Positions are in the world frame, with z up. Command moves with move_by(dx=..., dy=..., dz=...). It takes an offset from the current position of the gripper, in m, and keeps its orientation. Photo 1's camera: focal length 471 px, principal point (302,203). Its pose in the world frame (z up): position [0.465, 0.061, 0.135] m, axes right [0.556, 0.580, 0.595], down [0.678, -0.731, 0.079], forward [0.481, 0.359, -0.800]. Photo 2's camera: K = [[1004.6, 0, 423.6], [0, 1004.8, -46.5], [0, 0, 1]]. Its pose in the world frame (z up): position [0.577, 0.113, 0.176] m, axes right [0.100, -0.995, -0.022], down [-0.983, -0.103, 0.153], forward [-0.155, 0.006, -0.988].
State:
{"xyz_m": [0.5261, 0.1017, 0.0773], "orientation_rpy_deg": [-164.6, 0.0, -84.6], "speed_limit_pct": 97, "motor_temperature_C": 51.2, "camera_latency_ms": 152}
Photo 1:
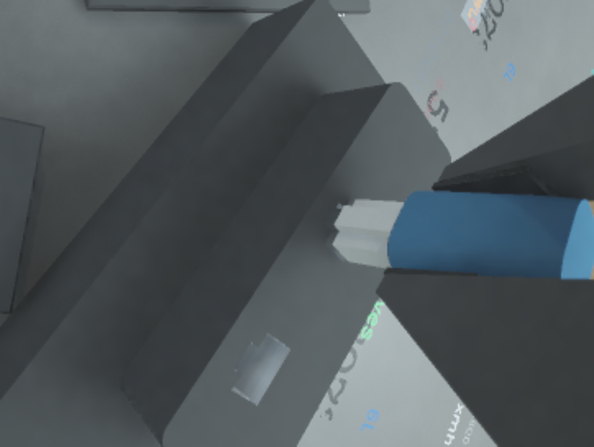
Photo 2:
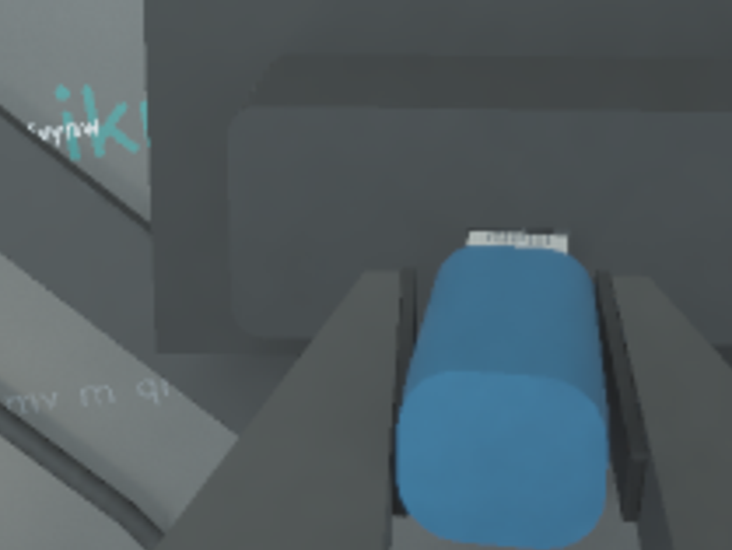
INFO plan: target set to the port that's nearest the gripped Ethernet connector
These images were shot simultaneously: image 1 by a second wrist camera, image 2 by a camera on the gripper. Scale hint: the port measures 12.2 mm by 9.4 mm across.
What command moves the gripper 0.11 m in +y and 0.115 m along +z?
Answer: move_by(dx=0.0000, dy=0.1100, dz=0.1150)
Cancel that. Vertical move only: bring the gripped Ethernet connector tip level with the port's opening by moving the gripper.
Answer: move_by(dx=0.0000, dy=0.0000, dz=-0.0010)
